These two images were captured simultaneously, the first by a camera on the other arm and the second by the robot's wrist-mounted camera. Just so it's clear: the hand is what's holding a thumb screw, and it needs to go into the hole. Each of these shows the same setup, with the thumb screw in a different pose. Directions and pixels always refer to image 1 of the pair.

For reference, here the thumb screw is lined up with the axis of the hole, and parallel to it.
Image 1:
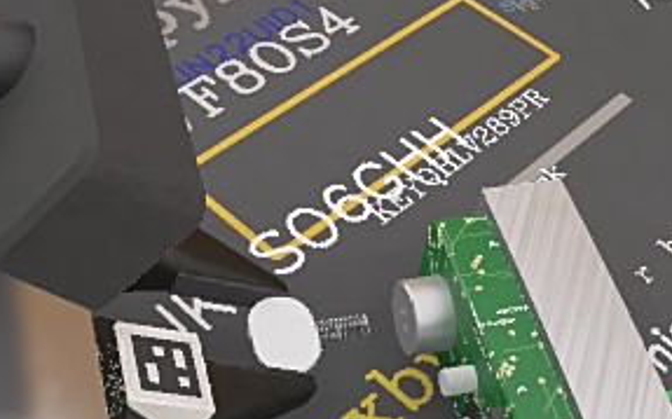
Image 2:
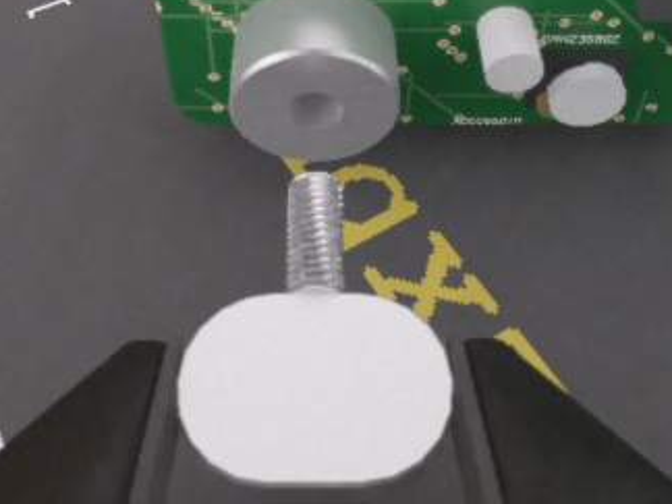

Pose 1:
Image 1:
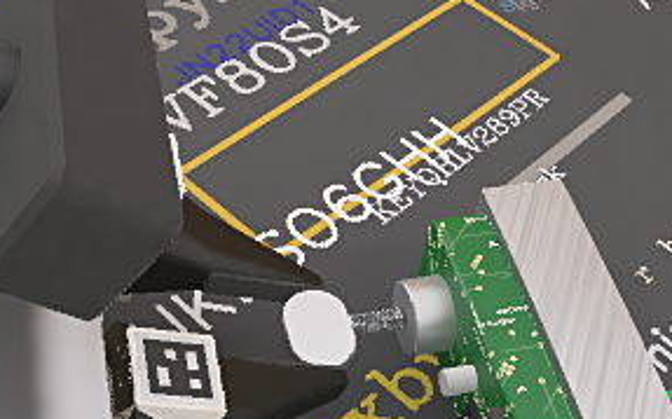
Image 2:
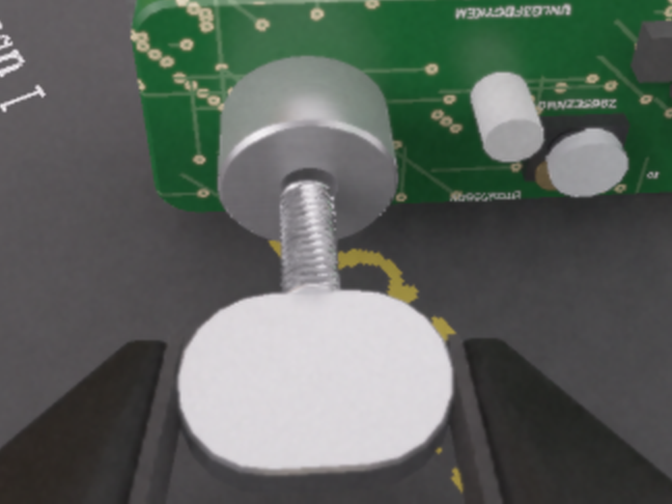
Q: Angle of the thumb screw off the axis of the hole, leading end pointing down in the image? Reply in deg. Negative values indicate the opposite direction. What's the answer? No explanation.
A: 0
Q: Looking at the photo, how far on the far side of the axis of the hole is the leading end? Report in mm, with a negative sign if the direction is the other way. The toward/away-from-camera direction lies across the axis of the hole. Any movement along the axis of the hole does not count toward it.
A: 0.2
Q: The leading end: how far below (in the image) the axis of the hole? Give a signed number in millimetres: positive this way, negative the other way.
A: -0.2

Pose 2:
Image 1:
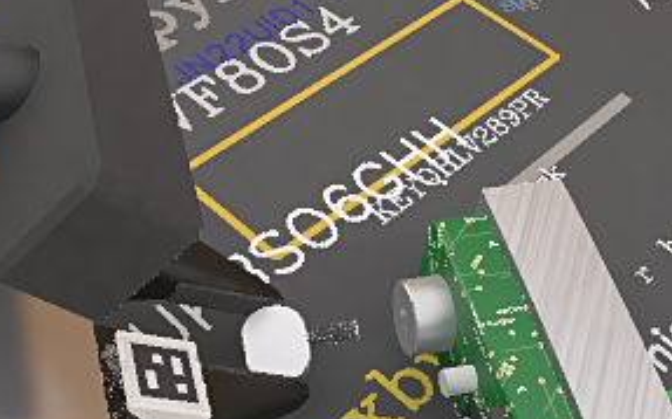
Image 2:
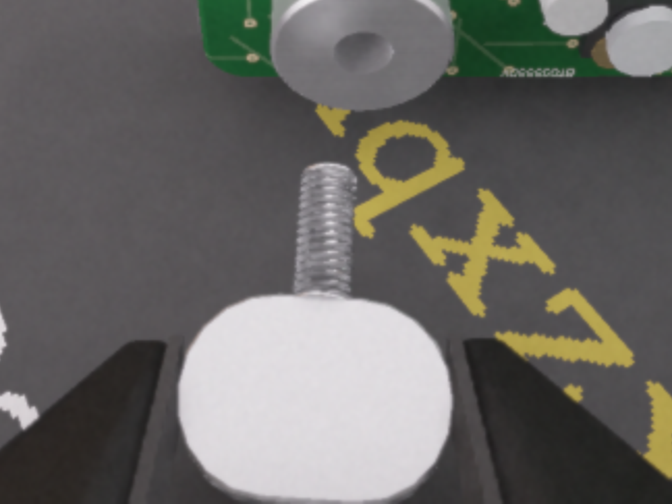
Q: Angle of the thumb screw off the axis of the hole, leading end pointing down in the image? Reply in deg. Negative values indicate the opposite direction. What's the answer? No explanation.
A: -2
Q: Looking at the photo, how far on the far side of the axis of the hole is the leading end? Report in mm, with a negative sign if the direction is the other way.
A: 6.6
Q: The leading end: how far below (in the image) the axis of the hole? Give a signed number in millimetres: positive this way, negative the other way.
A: 0.8

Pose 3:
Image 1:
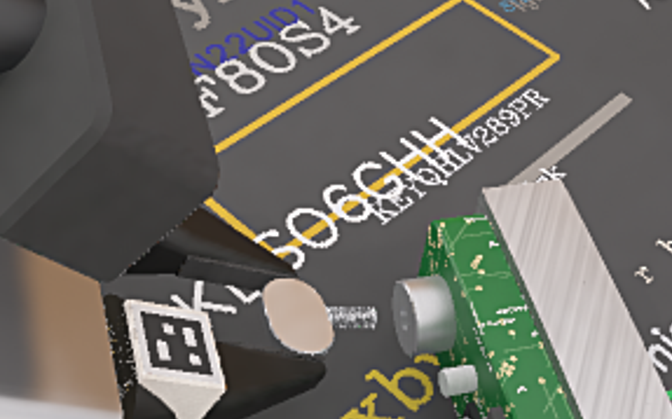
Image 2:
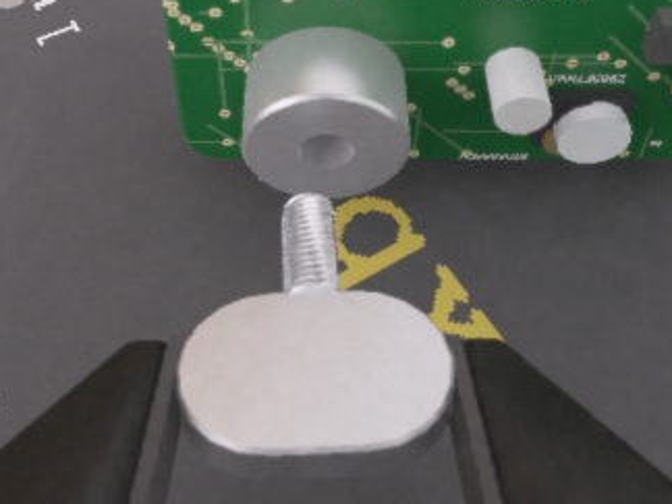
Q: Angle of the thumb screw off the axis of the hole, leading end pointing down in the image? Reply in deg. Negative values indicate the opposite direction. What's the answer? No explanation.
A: 7
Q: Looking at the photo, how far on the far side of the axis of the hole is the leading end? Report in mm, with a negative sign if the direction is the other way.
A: 1.2
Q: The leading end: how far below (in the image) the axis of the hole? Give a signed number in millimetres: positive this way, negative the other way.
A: -1.3
